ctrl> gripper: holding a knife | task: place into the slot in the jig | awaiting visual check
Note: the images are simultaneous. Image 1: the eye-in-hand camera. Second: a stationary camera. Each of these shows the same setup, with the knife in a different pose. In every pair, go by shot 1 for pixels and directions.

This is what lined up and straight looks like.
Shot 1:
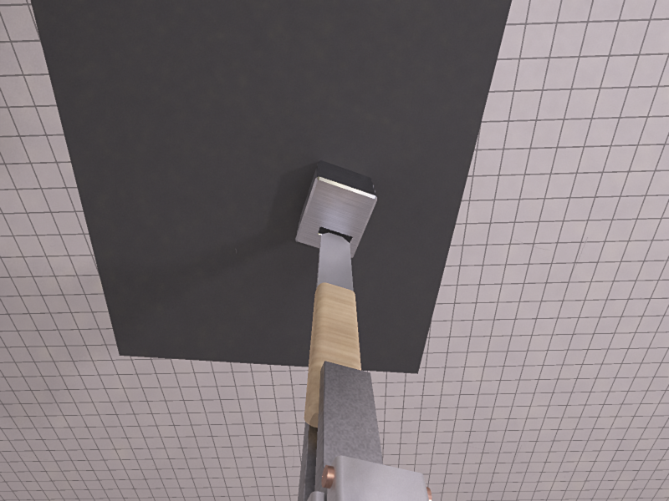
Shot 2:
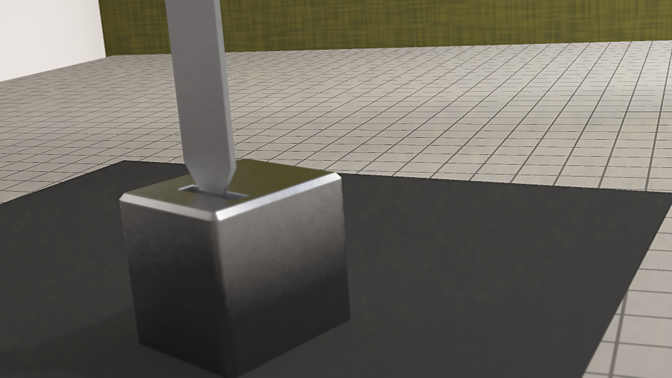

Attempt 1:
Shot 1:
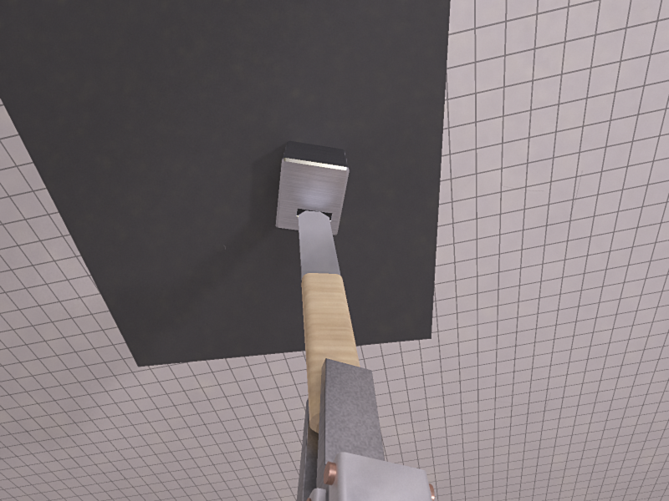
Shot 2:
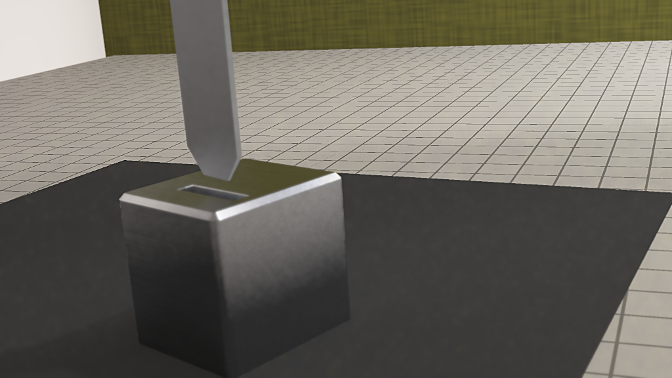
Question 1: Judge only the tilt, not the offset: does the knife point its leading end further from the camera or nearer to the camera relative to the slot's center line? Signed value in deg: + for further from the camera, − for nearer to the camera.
-4

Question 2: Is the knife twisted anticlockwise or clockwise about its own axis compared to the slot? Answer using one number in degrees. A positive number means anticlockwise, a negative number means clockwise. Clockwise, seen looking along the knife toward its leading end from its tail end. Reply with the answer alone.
2
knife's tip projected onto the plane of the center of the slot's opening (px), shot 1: (312,209)
